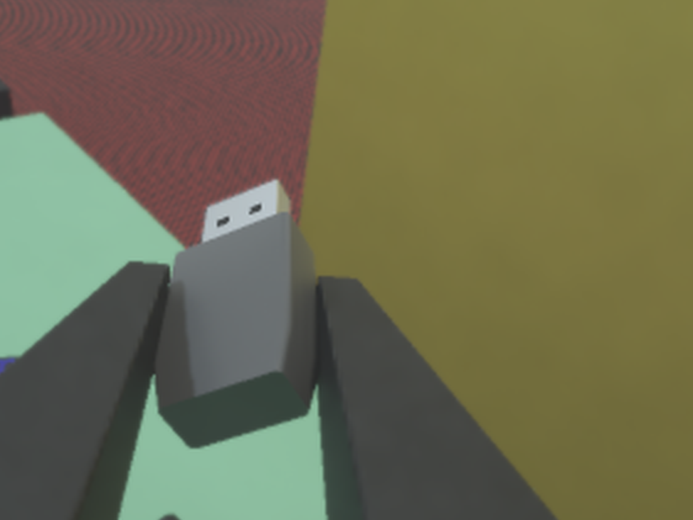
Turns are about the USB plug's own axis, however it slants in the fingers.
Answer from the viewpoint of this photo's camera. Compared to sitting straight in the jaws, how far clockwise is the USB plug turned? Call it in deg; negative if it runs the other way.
-31

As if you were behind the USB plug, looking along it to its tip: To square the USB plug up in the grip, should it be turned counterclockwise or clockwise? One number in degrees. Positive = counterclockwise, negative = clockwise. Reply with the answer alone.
-31
